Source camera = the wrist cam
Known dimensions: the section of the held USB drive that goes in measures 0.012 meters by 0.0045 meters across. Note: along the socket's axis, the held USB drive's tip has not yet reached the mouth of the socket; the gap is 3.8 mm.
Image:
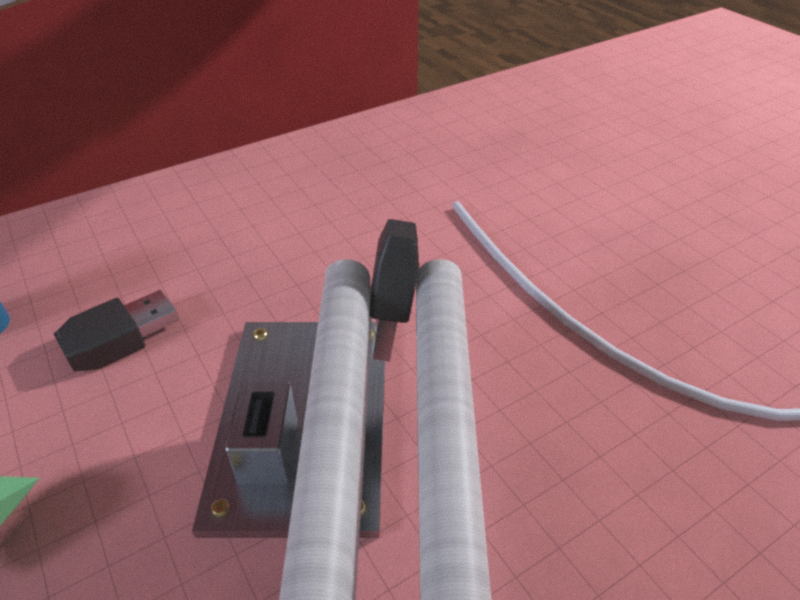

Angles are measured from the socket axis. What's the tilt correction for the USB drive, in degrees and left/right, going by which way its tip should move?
13° right

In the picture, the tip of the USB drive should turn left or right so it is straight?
right
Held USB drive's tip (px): [381, 349]
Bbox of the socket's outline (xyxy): [243, 392, 273, 436]
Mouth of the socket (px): [258, 413]
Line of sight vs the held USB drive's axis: 61°
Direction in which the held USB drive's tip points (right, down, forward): [-0.17, 0.89, 0.42]
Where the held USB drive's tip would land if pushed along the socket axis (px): [381, 359]

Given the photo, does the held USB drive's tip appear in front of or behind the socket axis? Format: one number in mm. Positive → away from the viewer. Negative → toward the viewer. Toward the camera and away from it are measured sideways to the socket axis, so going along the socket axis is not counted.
+10.8

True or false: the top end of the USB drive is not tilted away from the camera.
False

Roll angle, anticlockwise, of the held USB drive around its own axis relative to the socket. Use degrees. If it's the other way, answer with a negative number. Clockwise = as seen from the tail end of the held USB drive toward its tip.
0
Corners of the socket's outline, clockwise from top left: [252, 392], [273, 392], [265, 436], [243, 436]
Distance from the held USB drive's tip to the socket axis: 33.1 mm
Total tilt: 21°
